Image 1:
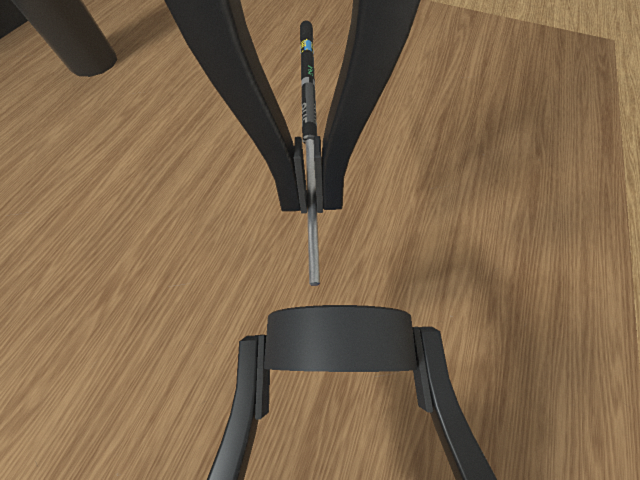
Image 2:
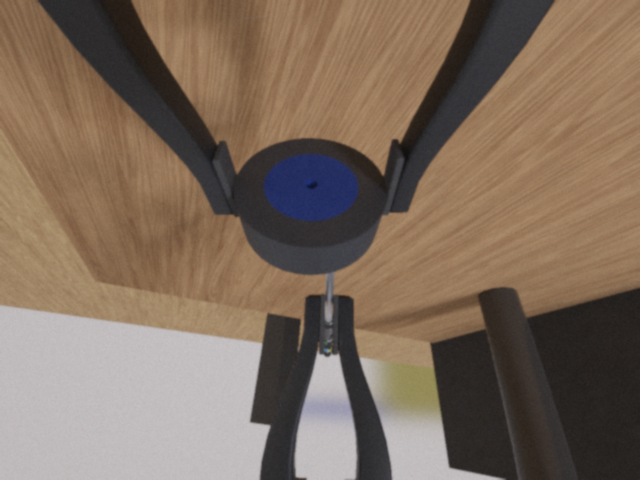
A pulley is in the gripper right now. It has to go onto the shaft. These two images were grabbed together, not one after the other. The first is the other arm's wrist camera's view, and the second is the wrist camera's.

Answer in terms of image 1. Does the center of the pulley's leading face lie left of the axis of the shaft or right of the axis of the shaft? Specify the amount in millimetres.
8.7 mm right
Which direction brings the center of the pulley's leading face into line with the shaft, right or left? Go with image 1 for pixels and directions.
left
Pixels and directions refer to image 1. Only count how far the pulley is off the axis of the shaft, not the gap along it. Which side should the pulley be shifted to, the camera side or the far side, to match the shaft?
The camera side, 17.9 mm.
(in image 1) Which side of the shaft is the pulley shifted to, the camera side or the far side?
The far side, 17.9 mm.
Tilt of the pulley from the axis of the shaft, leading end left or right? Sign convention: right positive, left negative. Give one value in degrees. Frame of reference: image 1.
3
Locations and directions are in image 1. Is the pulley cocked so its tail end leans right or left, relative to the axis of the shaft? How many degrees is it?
3° left
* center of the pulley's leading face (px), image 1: [338, 316]
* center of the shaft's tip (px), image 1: [314, 285]
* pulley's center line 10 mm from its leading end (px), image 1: [339, 342]
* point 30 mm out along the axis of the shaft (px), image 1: [317, 376]
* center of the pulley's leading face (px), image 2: [310, 217]
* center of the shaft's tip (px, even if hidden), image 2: [330, 264]
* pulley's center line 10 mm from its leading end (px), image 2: [311, 201]
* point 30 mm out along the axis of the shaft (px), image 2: [332, 218]
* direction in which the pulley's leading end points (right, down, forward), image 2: [-0.05, 0.58, 0.81]
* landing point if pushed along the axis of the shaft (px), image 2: [311, 230]
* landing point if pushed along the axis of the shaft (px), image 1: [337, 294]
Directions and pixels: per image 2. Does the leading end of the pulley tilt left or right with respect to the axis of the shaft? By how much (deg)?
3° left
